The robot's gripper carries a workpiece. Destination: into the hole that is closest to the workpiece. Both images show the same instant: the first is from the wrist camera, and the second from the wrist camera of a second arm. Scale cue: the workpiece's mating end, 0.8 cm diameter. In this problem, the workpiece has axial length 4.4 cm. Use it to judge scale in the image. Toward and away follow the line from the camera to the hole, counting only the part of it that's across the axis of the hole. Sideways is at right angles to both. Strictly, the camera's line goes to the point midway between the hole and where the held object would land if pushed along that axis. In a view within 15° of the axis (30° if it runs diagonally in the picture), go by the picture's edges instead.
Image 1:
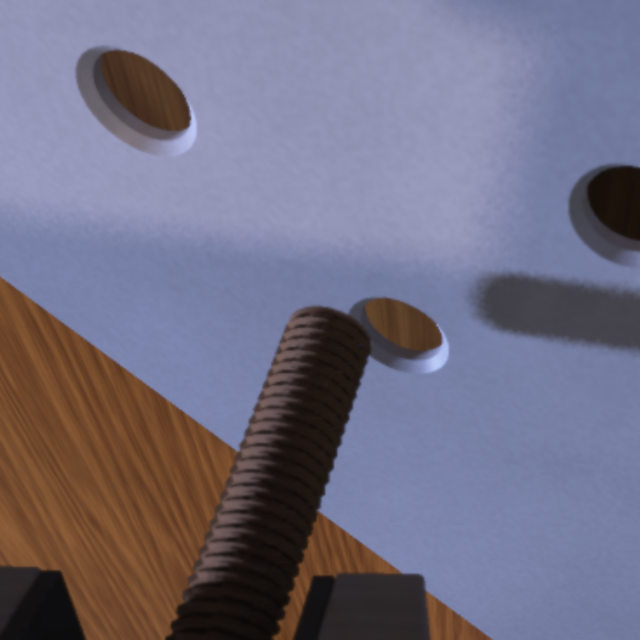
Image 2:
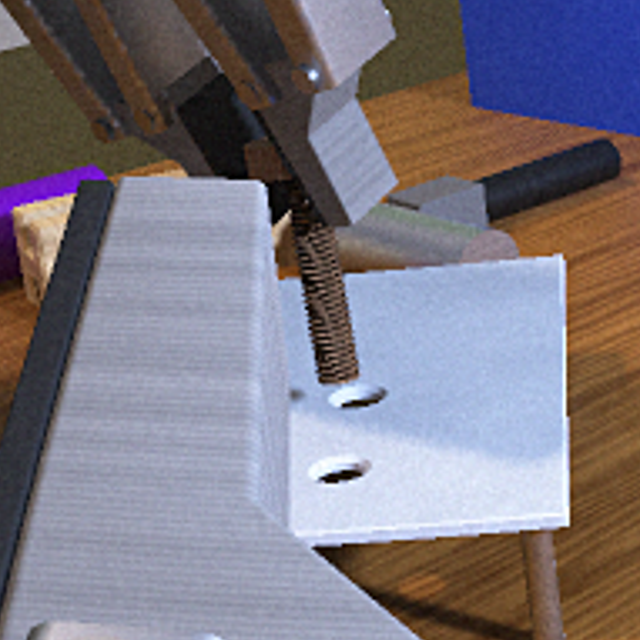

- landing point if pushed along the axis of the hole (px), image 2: [344, 412]
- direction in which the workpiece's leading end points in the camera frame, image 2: [0.15, 0.99, 0.08]
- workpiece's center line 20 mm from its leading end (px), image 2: [320, 270]

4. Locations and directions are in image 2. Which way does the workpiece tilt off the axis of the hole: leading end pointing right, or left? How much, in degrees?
2 degrees right
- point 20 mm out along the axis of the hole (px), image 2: [343, 294]

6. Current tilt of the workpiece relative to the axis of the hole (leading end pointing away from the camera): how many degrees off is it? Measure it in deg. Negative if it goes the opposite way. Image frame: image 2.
-7

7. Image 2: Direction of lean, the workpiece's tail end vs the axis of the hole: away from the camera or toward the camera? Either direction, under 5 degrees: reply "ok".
away
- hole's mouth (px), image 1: [398, 336]

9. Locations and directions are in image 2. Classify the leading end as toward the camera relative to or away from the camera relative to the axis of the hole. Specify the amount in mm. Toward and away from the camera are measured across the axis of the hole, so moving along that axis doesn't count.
6.5 mm toward

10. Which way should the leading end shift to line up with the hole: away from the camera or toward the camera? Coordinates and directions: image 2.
away
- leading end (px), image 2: [339, 379]
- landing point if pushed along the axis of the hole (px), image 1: [357, 284]
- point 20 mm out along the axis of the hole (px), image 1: [319, 496]

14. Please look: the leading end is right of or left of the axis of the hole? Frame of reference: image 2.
left

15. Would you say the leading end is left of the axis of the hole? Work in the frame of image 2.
yes
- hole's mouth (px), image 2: [357, 396]
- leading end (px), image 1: [330, 332]
